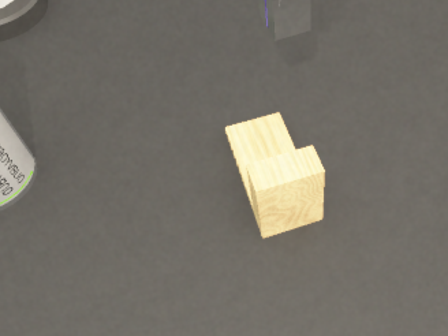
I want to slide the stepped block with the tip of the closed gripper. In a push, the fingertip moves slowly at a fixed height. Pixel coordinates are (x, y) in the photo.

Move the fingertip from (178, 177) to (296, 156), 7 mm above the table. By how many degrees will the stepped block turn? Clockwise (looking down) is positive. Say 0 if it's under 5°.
60
